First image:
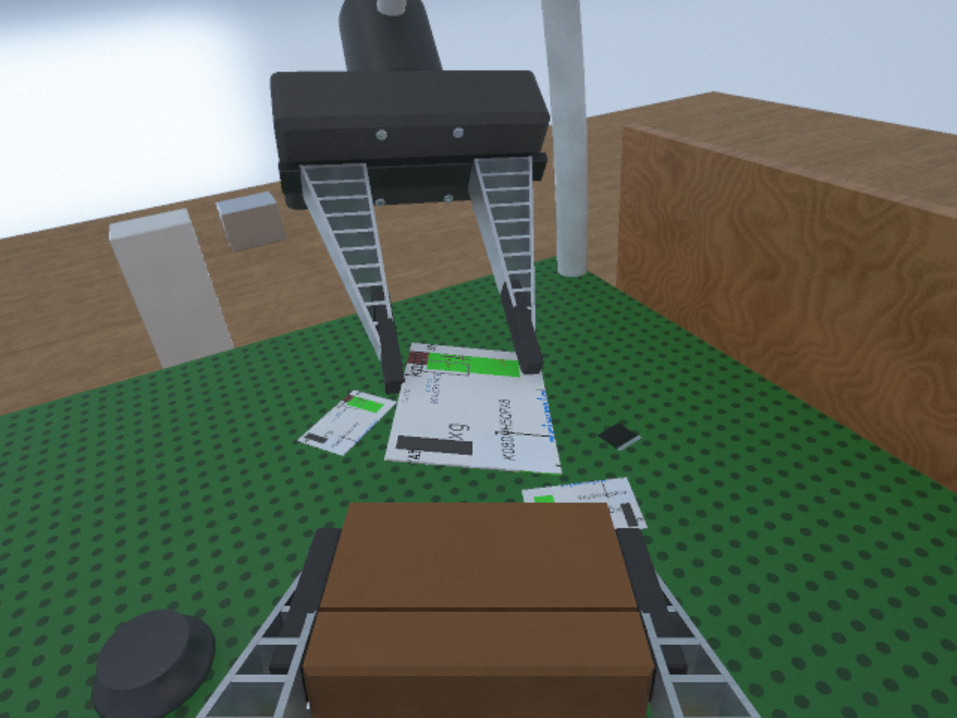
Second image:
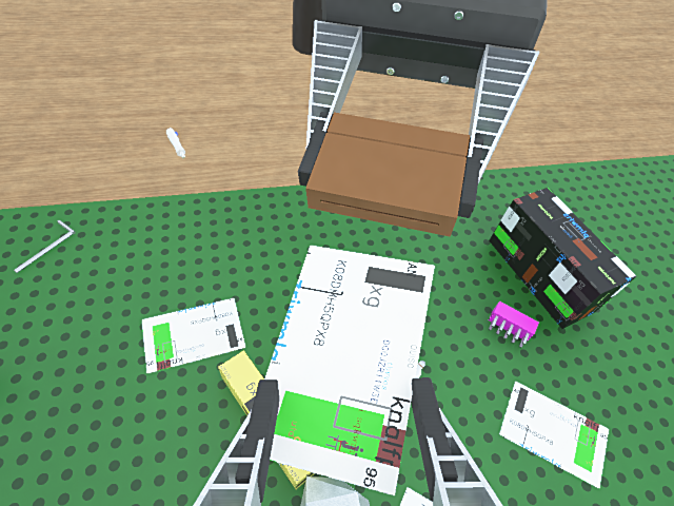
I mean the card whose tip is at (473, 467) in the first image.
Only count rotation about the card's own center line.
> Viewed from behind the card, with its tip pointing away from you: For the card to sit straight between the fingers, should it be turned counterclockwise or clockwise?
Clockwise
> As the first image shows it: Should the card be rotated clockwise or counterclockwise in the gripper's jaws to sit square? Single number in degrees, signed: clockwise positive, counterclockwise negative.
-6
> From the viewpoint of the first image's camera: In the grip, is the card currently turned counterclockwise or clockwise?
Clockwise
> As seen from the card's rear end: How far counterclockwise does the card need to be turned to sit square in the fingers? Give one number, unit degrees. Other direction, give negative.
-6
